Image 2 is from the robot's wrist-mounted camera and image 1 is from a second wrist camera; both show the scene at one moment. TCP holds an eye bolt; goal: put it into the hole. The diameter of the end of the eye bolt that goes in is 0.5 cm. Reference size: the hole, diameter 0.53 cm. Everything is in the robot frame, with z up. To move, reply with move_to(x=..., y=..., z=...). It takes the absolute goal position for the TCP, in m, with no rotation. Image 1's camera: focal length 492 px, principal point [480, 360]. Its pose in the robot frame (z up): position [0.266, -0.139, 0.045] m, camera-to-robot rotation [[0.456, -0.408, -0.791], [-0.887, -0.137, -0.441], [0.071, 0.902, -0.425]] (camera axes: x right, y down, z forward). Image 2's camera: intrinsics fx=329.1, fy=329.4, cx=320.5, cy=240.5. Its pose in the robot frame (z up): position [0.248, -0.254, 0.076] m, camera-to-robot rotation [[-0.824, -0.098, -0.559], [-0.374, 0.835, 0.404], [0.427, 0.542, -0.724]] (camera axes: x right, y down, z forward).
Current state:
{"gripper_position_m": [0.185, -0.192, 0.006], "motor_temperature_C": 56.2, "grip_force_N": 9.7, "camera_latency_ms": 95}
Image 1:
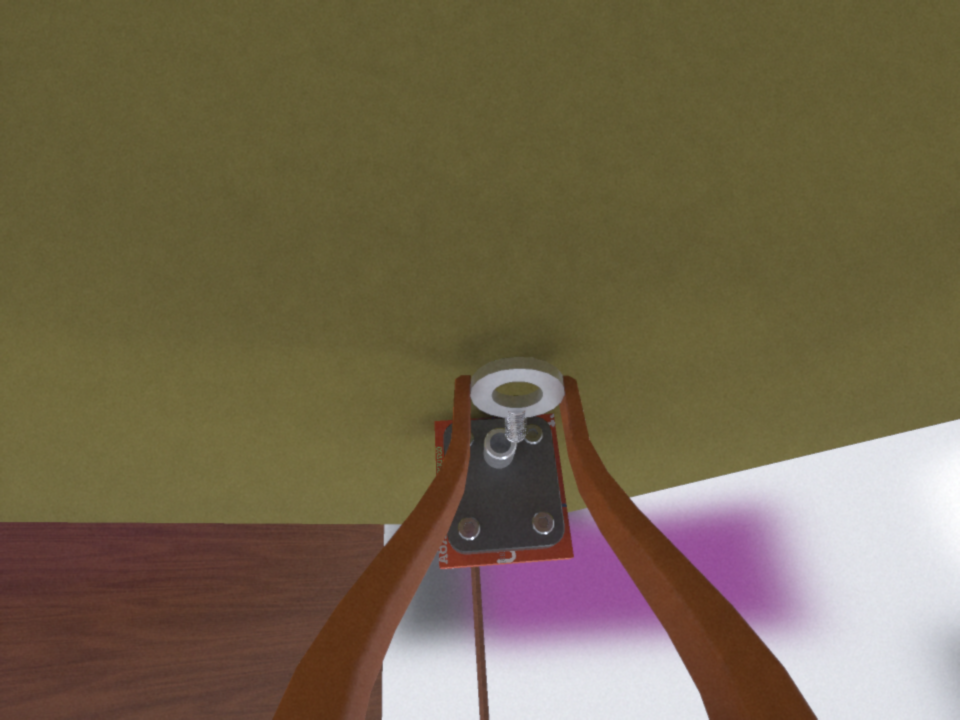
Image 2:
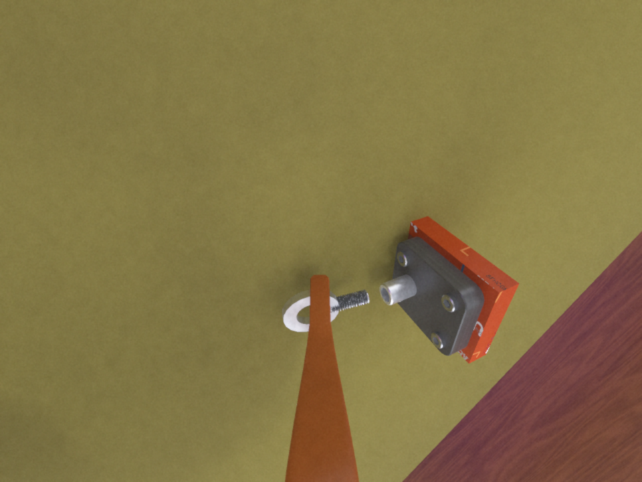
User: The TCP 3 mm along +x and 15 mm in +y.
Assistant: move_to(x=0.188, y=-0.177, z=0.006)
